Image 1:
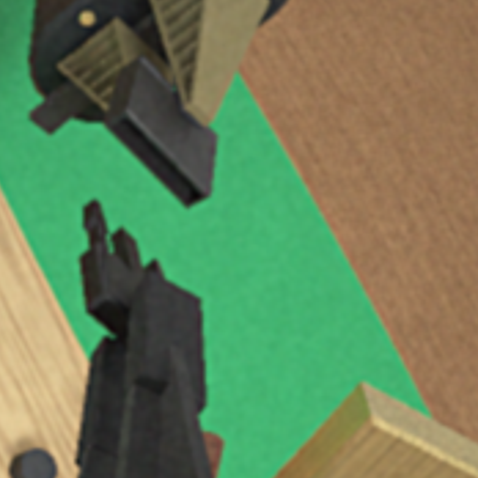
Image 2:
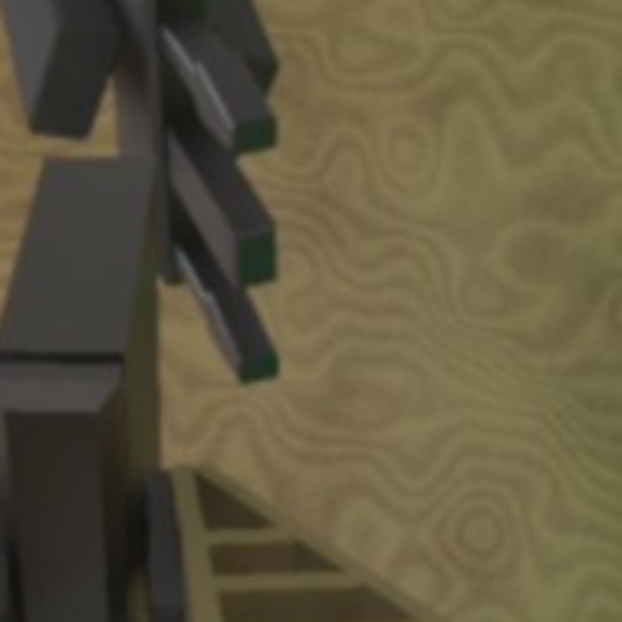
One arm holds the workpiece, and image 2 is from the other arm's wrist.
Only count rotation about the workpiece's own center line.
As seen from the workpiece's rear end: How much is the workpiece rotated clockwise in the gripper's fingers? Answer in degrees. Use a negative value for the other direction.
21
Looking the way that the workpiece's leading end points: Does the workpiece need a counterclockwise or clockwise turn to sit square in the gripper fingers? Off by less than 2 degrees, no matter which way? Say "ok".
Counterclockwise
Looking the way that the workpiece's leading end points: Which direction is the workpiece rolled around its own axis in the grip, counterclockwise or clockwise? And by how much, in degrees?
Clockwise, 21 degrees
